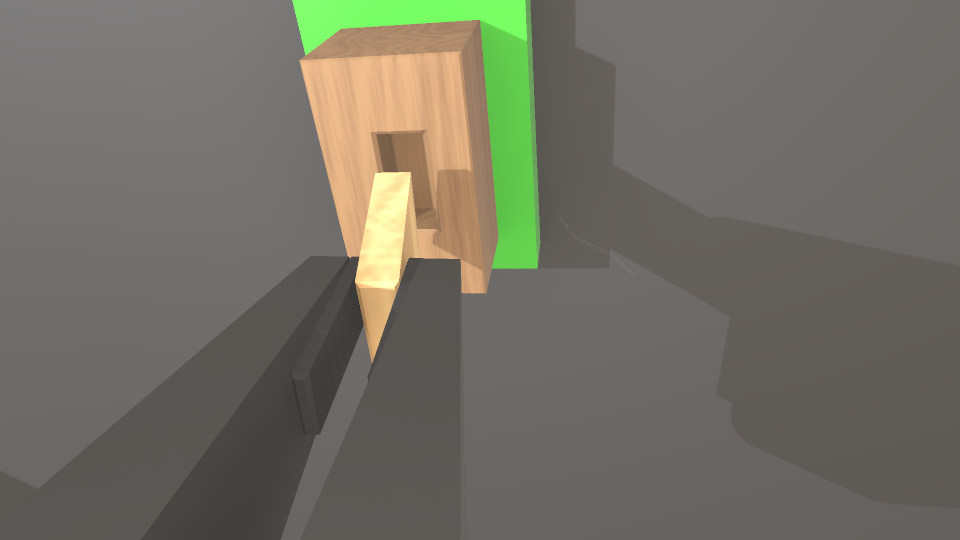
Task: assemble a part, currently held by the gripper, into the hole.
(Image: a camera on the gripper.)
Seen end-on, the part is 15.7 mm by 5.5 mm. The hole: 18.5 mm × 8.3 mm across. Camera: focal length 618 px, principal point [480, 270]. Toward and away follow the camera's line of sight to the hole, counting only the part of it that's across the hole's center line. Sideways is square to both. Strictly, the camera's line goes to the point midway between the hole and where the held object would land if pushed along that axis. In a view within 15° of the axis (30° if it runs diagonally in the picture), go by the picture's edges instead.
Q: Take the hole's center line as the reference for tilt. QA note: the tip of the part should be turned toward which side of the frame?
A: Right
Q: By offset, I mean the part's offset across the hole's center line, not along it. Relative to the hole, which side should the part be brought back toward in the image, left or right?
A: Left
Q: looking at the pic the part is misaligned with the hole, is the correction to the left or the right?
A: to the left
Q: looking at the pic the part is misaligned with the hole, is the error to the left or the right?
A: to the right
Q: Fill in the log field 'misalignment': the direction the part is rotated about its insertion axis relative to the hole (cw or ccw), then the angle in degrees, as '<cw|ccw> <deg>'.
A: cw 5
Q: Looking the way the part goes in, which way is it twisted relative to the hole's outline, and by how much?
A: Clockwise, 5°
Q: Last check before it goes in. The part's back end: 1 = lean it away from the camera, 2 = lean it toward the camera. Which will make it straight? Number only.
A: 2
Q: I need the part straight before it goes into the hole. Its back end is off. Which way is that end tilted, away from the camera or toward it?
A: Away from the camera.
